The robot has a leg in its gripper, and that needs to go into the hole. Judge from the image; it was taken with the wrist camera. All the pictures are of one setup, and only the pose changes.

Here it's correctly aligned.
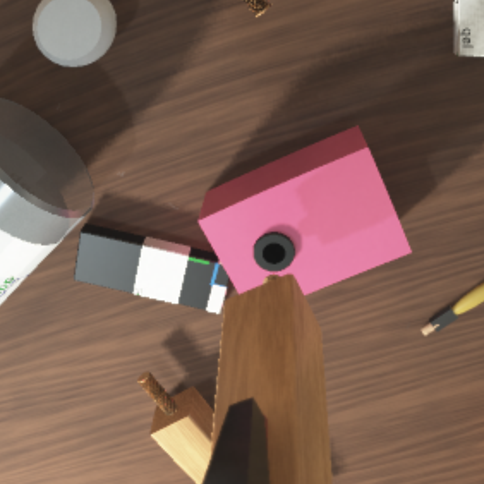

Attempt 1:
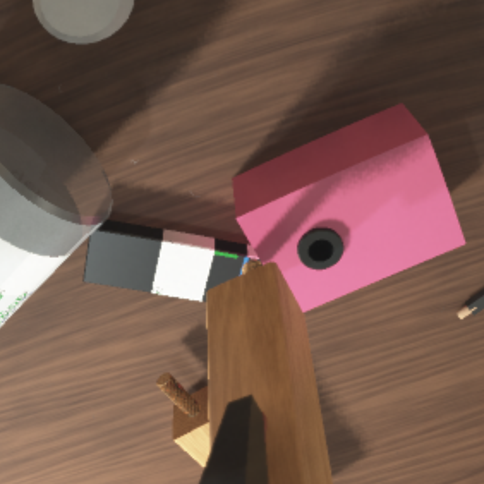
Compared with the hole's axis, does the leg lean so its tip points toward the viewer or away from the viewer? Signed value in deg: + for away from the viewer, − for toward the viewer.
3
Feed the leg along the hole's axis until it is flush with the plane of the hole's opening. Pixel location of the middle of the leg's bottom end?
(252, 268)

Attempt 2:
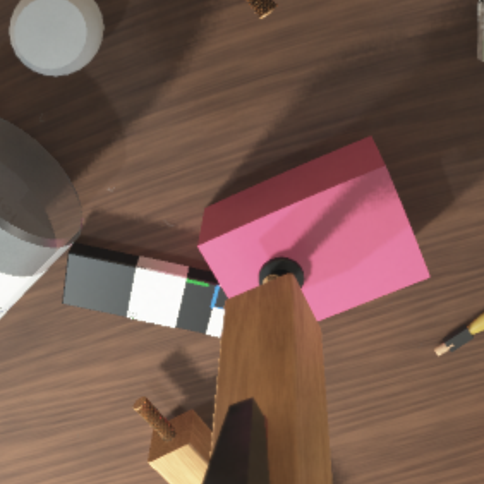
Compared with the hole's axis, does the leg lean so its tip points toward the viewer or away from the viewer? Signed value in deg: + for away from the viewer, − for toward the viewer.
2
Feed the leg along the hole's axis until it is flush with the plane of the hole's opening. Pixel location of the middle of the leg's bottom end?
(273, 283)

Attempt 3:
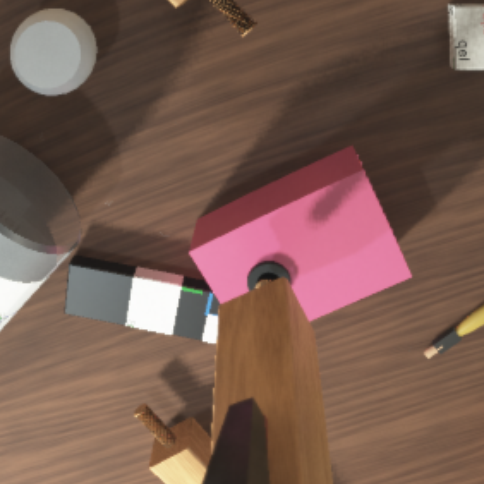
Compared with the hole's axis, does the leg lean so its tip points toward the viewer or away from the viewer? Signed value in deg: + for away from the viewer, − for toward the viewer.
1
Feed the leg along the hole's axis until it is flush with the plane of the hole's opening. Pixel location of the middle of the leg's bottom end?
(266, 275)

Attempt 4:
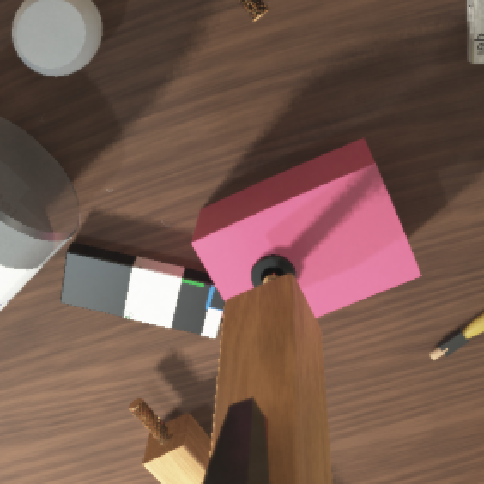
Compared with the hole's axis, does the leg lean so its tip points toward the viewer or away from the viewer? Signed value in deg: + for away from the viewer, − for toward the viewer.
0
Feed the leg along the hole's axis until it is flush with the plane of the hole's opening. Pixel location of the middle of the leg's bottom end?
(273, 278)

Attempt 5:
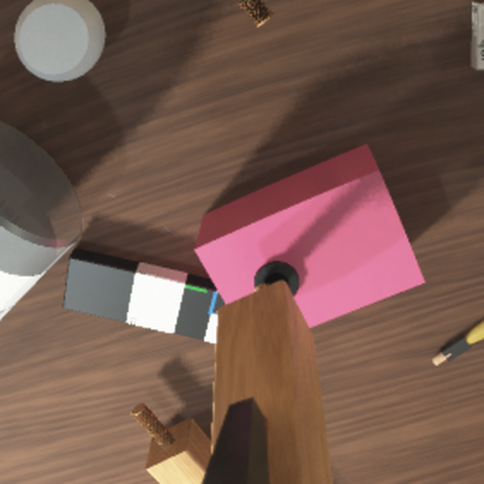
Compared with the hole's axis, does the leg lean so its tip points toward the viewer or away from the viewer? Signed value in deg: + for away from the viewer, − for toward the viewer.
2
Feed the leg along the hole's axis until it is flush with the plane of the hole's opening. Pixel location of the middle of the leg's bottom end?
(264, 289)

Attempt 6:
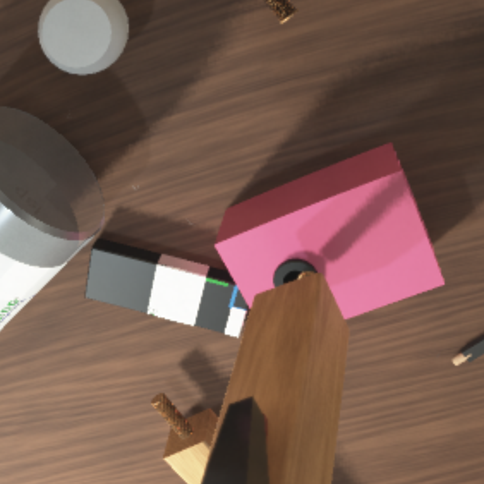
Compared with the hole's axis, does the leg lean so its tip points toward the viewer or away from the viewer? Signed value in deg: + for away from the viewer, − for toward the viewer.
0
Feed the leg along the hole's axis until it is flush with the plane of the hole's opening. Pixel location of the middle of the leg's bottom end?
(308, 276)

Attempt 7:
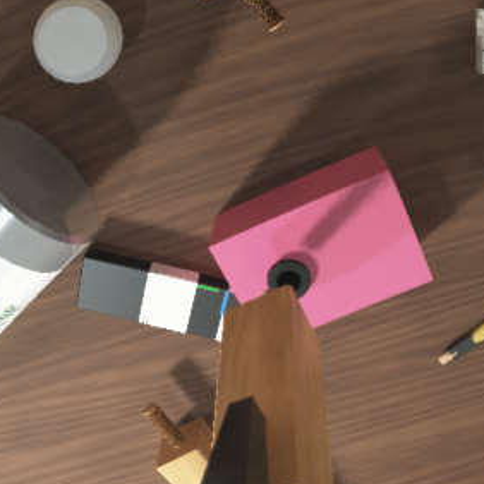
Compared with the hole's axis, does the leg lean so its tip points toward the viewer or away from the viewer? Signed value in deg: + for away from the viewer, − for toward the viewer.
2
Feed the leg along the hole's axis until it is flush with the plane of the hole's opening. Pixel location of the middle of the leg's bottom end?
(271, 288)
